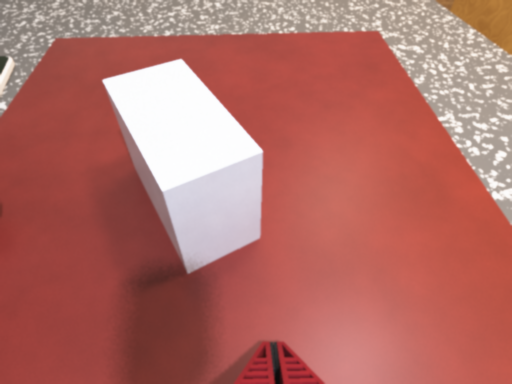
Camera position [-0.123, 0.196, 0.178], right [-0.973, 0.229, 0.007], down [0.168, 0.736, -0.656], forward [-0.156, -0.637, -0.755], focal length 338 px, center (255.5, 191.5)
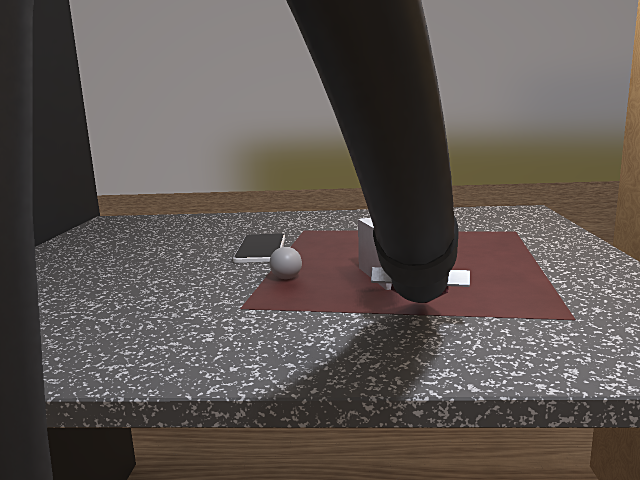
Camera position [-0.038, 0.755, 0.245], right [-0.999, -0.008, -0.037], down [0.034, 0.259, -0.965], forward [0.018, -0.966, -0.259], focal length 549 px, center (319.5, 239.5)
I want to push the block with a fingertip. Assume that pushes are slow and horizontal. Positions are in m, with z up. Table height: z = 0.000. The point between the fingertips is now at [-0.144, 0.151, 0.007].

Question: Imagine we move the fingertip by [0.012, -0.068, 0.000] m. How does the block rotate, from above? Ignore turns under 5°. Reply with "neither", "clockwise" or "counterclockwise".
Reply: neither

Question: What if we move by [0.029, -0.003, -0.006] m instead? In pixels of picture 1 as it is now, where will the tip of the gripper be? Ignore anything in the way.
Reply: [214, 361]
